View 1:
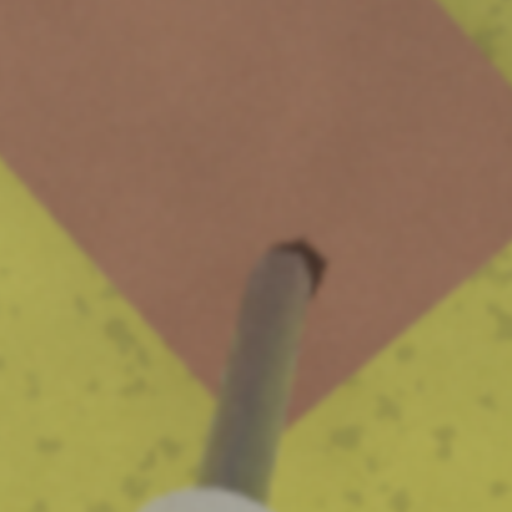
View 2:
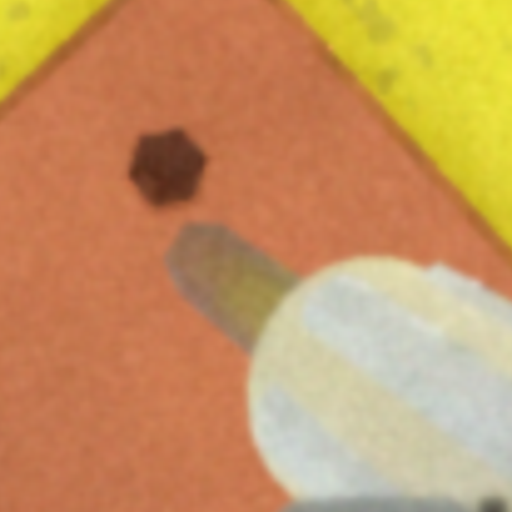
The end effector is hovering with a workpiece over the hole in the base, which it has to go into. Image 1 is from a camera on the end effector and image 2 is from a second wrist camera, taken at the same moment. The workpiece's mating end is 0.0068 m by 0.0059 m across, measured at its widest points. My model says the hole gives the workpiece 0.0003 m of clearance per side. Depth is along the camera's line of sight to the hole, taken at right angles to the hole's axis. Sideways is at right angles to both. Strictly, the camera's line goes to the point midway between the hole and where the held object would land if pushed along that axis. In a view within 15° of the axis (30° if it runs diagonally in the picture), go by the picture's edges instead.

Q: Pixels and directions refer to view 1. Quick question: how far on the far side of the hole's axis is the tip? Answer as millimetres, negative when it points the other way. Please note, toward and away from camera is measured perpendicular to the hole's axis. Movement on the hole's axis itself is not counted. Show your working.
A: View 1: tip at (281, 274), hole at (295, 271)
View 2: tip at (200, 258), hole at (167, 169)
Let g be the gap along the axis, d the offset away from view 1's camera, and s the offset to the right in view 1
s ≈ -1.6 mm
In view 1 it looks -0.2 mm out along the axis: 0.27 g + 0.96 d + 0.01 s = -0.2
In view 2 it looks 7.2 mm out along the axis: 0.29 g - 0.87 d + 0.4 s = 7.2
Solving: g = 14.4 mm, d = -4.2 mm
Final answer: -4.2
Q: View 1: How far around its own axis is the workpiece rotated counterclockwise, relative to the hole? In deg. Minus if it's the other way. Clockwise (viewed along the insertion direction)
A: -18
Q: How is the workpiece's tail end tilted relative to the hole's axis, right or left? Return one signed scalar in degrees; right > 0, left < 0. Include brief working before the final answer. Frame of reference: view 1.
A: Tip at (281, 274)
30 mm back along its center line: (251, 402)
If it were straight, that would be at (311, 353)
The difference has a component of 74.0 px left
At about 10.39 px/mm, that's 74.0 / 10.39 = 7.1 mm
Its tail end leans asin(7.1 / 30) = 14° that way, so its tip points right
Final answer: -14
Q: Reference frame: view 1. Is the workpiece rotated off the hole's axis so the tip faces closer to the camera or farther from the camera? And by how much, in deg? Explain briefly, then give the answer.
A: Tip at (281, 274)
30 mm back along its center line: (251, 402)
If it were straight, that would be at (311, 353)
The difference has a component of 27.5 px farther from the camera
At about 10.17 px/mm, that's 27.5 / 10.17 = 2.7 mm
Its tail end leans asin(2.7 / 30) = 5° that way, so its tip points closer to the camera
Final answer: closer, 5°
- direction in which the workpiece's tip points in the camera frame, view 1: [0.26, -0.29, 0.92]
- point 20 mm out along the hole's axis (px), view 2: (164, 241)
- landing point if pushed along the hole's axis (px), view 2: (200, 205)
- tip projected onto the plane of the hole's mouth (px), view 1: (268, 242)
